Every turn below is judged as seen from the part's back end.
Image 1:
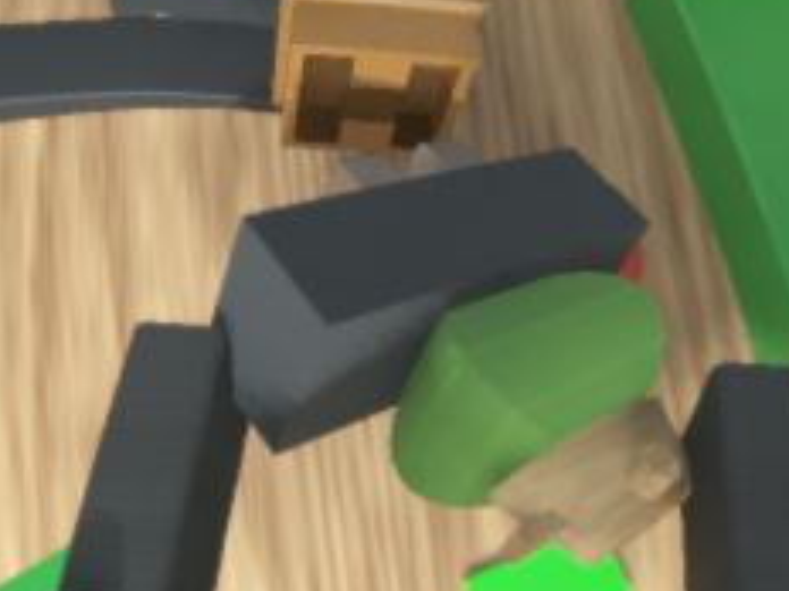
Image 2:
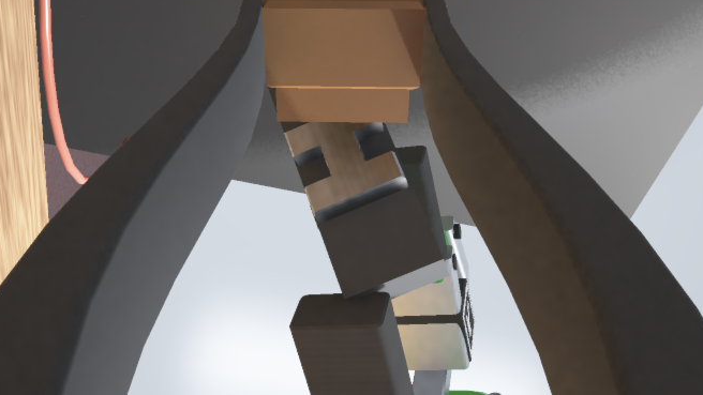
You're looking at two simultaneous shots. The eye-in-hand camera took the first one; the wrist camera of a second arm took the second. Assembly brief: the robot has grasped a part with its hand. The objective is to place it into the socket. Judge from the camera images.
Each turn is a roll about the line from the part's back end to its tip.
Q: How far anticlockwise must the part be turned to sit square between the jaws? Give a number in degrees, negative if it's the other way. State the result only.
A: 26
